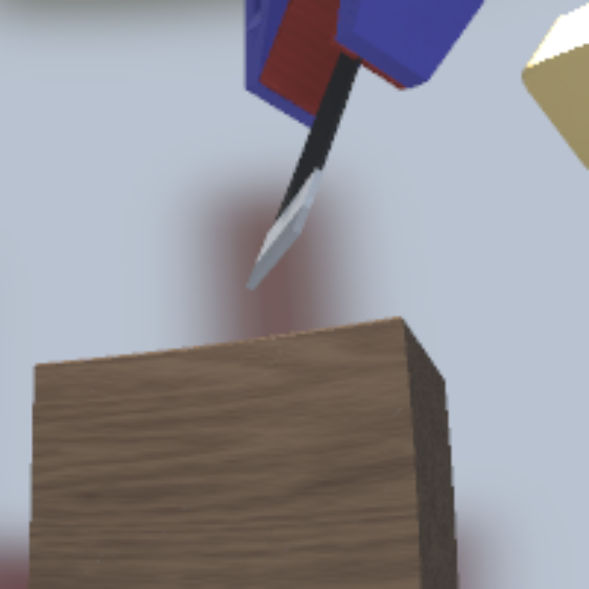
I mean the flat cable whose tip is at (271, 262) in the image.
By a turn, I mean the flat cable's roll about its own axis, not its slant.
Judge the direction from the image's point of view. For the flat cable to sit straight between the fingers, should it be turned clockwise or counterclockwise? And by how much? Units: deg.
18° clockwise

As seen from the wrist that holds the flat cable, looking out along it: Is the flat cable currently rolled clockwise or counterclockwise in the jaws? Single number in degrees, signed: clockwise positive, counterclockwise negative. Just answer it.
+18
